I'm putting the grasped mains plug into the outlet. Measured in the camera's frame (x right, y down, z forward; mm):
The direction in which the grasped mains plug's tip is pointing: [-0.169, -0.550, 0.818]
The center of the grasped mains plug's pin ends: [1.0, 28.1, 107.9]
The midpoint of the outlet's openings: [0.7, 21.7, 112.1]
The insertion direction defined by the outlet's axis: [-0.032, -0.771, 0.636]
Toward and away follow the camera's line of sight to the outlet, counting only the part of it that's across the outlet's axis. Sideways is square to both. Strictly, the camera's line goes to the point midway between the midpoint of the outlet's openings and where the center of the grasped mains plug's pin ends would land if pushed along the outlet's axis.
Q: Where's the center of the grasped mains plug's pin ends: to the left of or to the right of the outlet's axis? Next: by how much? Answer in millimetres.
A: 0.0 mm
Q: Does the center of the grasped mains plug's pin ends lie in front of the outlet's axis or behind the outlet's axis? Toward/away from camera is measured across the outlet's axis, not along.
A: behind
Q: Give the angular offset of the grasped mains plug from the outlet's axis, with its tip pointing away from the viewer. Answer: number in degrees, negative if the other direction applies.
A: 16.3
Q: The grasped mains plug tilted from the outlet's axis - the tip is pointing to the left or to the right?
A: left
